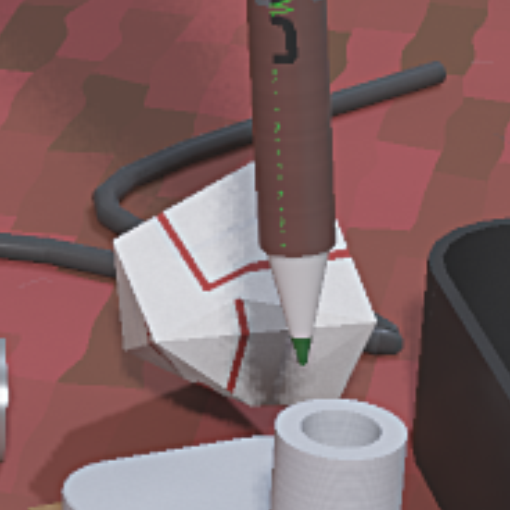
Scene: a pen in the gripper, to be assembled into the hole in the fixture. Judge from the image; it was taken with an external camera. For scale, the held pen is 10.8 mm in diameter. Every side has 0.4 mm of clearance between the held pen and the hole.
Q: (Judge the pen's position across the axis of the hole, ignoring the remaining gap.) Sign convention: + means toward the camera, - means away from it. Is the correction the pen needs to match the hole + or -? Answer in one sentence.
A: The correction is -.

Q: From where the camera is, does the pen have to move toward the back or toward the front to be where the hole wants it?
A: back

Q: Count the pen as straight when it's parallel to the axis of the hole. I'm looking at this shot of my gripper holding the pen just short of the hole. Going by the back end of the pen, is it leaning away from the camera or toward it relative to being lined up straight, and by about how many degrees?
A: Away from the camera, 3°

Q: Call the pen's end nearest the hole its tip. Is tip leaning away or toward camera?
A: toward

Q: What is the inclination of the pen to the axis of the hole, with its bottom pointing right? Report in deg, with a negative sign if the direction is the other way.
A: 6

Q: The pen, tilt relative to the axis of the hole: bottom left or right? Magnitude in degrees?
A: 6° right

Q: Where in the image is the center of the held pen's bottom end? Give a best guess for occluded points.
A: (302, 364)

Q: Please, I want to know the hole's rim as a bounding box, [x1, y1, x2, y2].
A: [300, 410, 381, 448]

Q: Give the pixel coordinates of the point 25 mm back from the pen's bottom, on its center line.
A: (295, 199)

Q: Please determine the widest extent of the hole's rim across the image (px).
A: 81

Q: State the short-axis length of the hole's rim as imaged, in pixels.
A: 37

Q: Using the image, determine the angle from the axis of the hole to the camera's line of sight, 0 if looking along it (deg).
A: 62

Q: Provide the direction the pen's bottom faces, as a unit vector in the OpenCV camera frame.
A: [0.12, 0.94, 0.33]

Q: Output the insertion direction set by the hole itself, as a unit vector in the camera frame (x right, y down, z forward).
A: [0.03, 0.91, 0.41]

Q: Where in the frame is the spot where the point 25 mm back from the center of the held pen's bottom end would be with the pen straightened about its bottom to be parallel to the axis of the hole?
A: (314, 204)

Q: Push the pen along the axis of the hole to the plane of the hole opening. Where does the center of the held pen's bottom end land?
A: (298, 432)
